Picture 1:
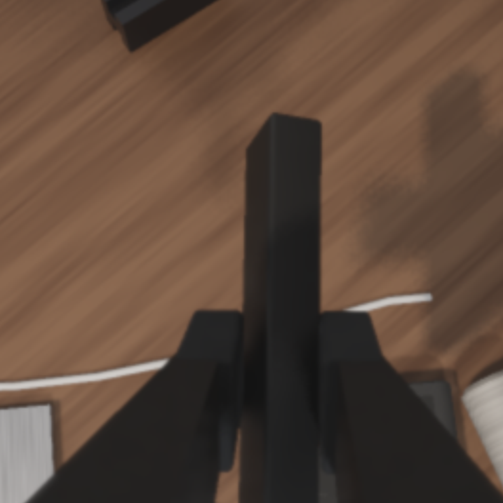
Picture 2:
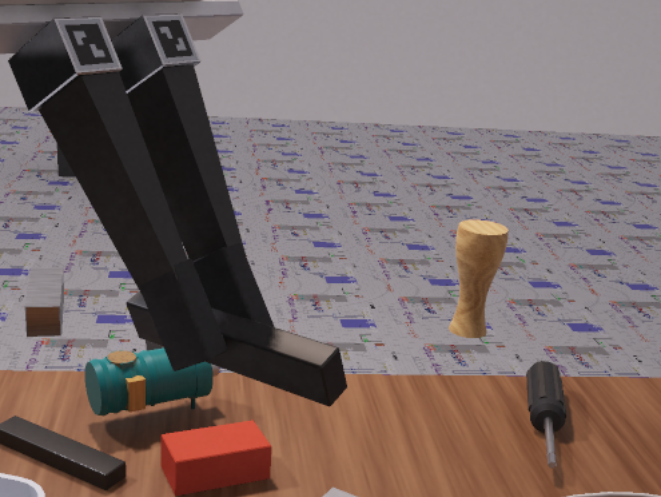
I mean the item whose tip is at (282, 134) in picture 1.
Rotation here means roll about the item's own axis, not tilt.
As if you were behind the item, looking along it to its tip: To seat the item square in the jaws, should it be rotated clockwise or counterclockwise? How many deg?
counterclockwise, 20 deg
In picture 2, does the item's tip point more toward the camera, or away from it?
toward
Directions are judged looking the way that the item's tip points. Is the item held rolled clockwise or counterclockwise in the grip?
clockwise
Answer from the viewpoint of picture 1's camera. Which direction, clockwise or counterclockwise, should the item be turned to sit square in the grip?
counterclockwise
